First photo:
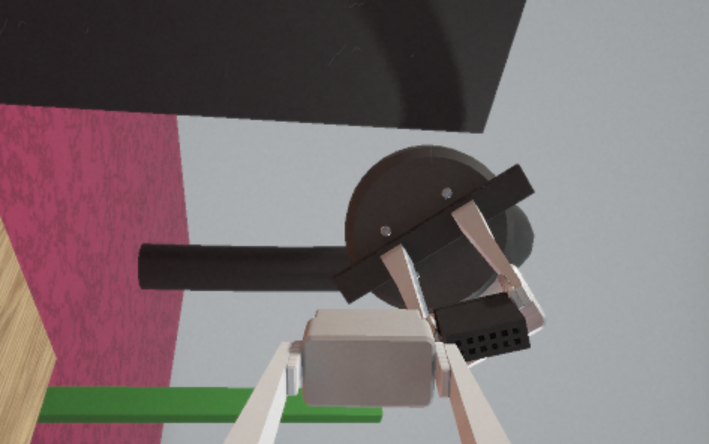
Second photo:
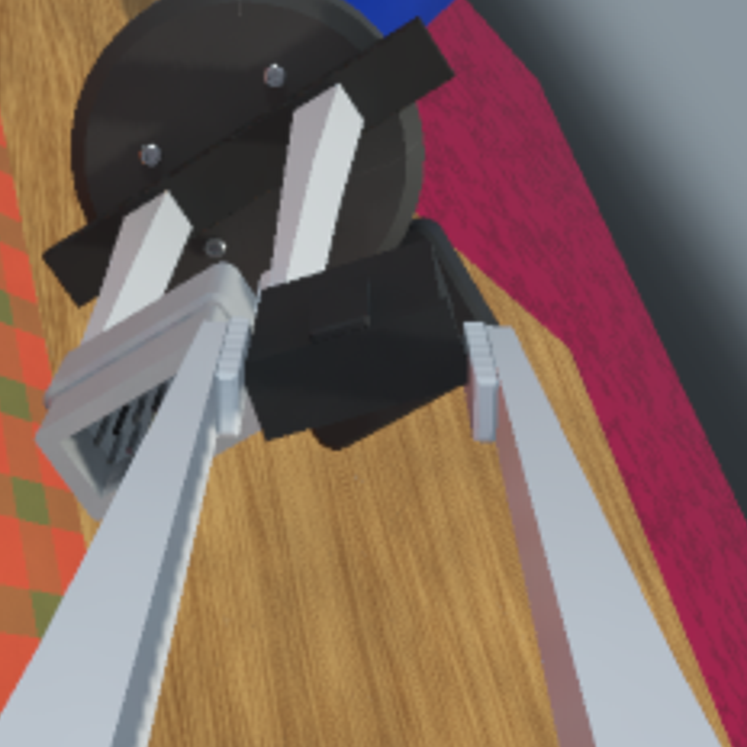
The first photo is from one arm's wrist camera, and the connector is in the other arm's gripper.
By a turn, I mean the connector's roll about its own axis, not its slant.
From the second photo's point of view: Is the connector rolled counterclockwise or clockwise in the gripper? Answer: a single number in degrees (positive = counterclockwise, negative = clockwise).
19
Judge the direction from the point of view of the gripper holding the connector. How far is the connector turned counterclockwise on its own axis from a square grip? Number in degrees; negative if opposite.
19
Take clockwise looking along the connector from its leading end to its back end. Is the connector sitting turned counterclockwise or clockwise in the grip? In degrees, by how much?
clockwise, 19°
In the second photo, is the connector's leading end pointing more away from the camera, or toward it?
away
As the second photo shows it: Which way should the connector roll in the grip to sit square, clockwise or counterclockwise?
clockwise
